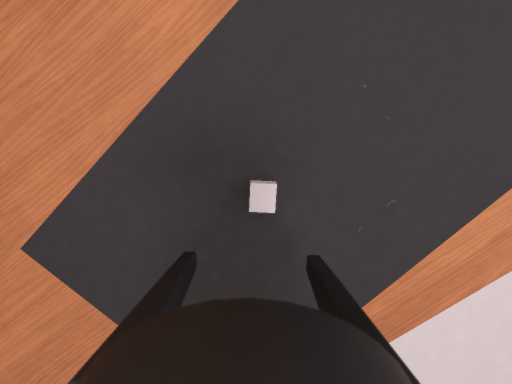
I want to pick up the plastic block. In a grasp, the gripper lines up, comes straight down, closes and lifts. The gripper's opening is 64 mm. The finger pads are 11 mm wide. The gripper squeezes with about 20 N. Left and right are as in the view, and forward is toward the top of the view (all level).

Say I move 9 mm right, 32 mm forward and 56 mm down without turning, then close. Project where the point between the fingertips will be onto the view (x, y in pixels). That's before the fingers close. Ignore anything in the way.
(263, 188)

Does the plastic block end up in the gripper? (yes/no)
yes
